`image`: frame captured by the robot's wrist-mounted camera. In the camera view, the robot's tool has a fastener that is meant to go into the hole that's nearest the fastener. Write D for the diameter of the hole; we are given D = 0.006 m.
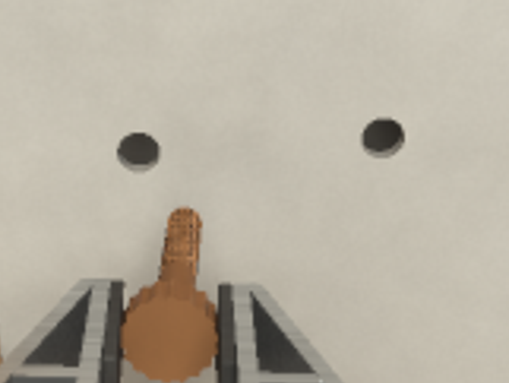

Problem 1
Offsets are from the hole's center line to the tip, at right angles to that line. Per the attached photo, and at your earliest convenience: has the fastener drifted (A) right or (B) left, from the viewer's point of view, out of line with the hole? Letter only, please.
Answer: A
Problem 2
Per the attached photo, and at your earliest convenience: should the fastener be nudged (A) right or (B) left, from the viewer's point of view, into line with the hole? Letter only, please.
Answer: B
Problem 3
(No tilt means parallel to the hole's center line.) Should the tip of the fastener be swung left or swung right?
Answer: It should be swung left.
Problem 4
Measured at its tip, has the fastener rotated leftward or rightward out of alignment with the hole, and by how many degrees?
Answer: Rightward, 3°
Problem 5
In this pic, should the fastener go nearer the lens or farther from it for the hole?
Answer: Nearer
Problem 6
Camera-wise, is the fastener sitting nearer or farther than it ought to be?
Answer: farther
